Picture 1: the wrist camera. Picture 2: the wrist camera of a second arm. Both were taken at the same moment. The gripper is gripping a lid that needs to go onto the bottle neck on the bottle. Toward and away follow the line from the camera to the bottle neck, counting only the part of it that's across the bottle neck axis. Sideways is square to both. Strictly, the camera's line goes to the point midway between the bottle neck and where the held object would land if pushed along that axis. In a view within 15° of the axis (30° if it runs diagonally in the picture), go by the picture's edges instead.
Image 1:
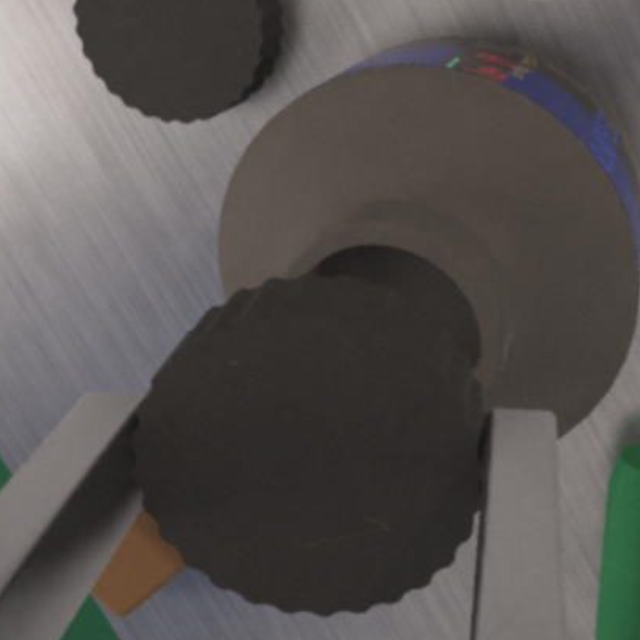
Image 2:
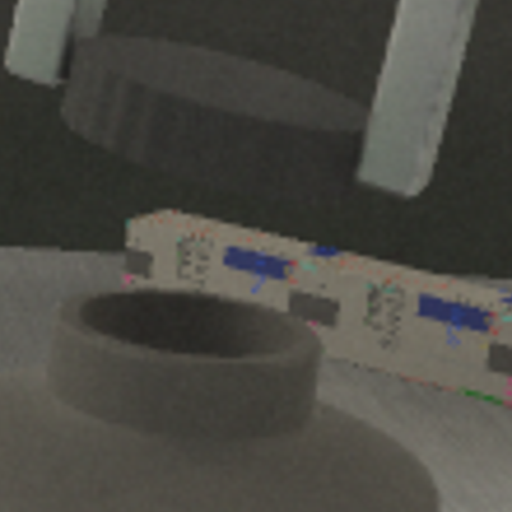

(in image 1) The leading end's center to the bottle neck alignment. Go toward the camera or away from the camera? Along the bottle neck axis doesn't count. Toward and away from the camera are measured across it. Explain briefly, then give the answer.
Image 1: leading end at (325, 422), bottle neck at (383, 336)
Image 2: leading end at (210, 149), bottle neck at (188, 322)
Let g be the gap along the axis, d the offset away from image 1's camera, and s the offset to the right in image 1
s ≈ -0.6 mm
In image 1 it looks 15.8 mm out along the axis: 0.56 g + 0.83 d = 15.8
In image 2 it looks 28.8 mm out along the axis: 0.96 g - 0.19 d - 0.19 s = 28.8
Solving: g = 29.7 mm, d = -1.0 mm
Answer: Away

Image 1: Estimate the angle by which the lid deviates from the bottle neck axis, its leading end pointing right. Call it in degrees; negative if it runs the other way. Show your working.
Leading end at (325, 422)
10 mm back along its center line: (310, 463)
If it were straight, that would be at (300, 462)
The difference has a component of 8.9 px right
At about 6.83 px/mm, that's 8.9 / 6.83 = 1.3 mm
Its back end leans asin(1.3 / 10) = 7° that way, so its leading end points left
Answer: -7
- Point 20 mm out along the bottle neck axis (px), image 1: (347, 395)
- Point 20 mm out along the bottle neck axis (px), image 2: (202, 207)
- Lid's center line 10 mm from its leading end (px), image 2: (225, 91)
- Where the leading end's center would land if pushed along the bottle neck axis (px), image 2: (191, 321)
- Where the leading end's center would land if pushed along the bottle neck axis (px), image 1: (383, 331)

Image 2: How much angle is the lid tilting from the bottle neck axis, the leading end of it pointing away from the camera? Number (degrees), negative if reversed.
2
